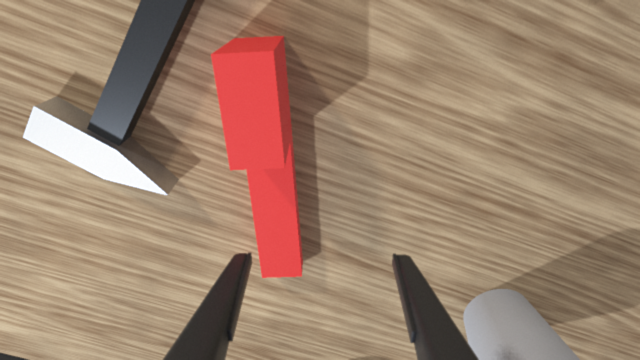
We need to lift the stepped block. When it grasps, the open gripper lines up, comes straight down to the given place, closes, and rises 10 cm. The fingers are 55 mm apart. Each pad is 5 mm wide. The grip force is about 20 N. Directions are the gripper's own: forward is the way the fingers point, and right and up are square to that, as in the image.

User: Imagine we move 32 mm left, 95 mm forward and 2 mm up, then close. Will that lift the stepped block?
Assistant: No.

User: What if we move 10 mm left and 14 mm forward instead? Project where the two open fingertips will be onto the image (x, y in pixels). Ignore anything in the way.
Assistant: [234, 236] and [363, 237]

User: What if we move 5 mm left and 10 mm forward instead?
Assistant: [244, 242] and [376, 243]
